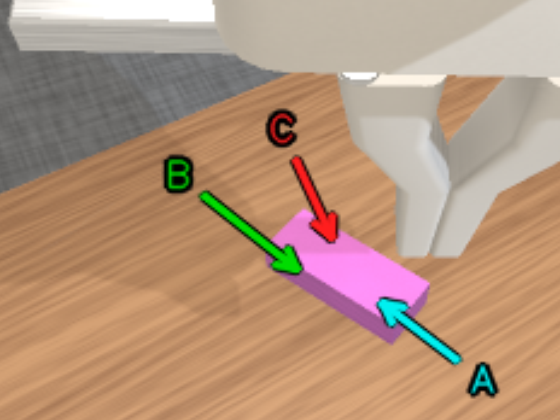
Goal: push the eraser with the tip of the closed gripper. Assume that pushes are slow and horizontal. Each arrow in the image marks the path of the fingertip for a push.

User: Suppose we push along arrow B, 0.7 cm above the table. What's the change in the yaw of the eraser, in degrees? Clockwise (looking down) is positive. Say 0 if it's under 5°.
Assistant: -16
